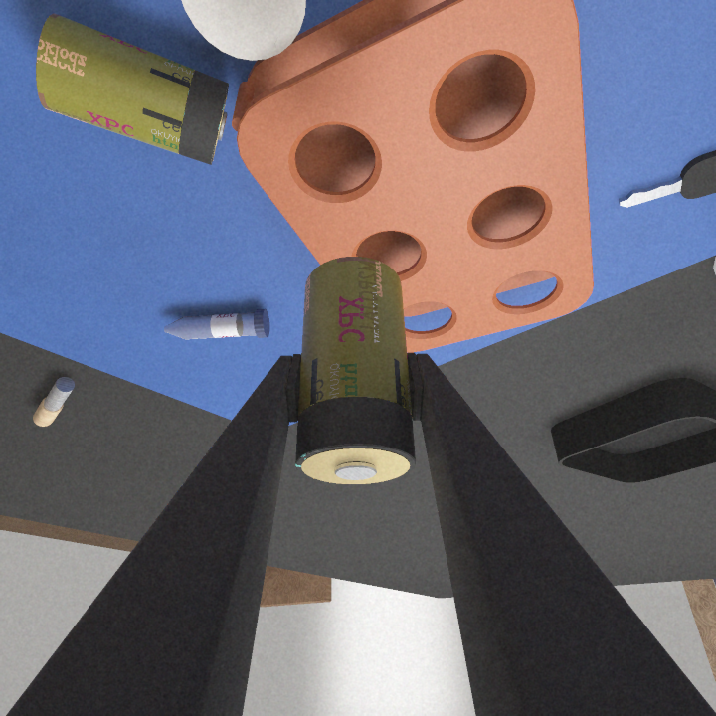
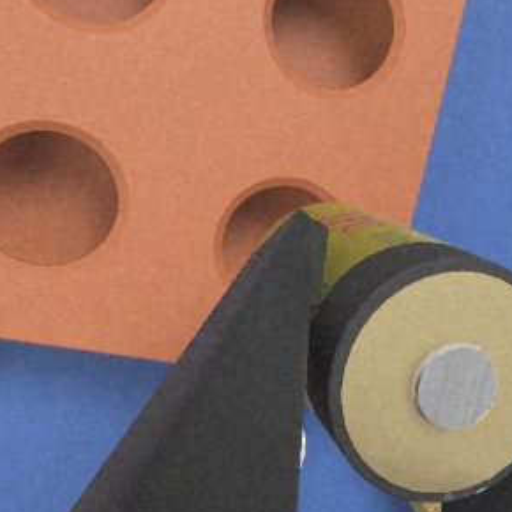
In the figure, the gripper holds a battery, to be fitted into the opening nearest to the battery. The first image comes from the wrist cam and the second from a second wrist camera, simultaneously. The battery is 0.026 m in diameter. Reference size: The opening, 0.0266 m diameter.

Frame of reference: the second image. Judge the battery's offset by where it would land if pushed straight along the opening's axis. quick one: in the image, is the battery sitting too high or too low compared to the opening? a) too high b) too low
a
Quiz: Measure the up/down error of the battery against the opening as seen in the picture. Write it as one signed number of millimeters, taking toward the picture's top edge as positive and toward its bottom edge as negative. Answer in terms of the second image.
+3.2 mm
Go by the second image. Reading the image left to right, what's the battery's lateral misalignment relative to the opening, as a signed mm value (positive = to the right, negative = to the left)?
-4.4 mm
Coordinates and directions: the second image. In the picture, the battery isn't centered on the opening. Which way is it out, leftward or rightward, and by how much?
Leftward, 4.4 mm
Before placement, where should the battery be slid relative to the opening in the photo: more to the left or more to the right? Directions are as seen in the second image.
It should be slid more to the right.
